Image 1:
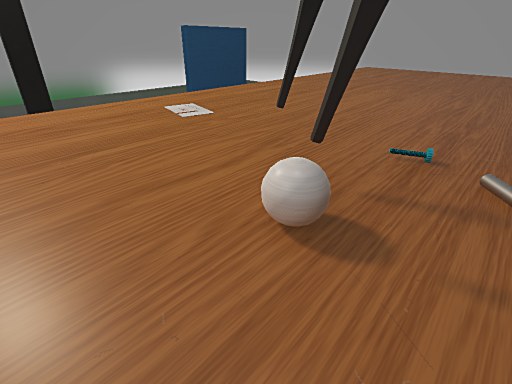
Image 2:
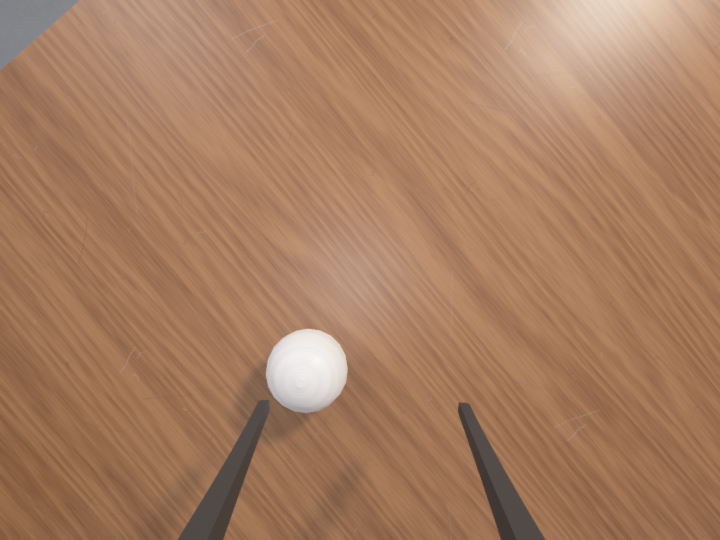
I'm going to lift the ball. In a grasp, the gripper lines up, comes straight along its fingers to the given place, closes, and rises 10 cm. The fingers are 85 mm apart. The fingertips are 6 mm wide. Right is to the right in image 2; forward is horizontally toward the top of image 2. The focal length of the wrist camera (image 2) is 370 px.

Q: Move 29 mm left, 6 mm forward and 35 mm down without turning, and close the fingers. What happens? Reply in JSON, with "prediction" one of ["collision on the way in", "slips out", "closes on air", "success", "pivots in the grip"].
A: {"prediction": "success"}
